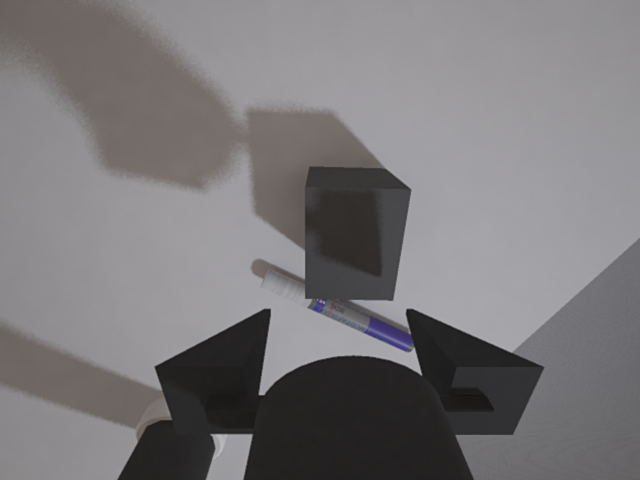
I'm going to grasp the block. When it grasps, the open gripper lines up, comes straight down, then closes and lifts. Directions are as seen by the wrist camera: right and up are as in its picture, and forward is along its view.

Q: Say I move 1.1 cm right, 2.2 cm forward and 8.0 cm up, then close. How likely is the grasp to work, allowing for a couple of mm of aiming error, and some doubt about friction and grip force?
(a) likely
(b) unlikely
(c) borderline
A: a
